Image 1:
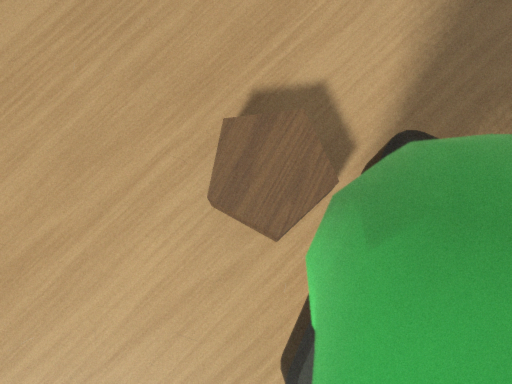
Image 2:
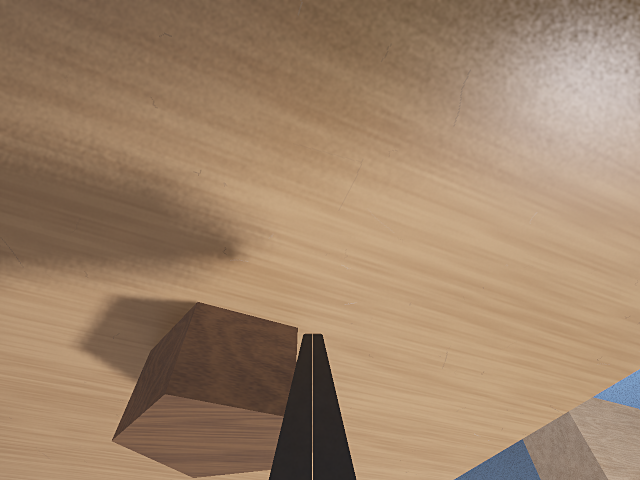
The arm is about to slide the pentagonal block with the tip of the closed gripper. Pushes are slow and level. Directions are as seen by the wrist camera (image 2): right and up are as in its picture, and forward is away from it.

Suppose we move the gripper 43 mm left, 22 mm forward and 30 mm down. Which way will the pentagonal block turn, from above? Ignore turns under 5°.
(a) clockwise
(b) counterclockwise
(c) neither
b

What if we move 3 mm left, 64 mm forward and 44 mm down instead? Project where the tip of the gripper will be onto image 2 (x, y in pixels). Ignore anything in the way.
[309, 391]
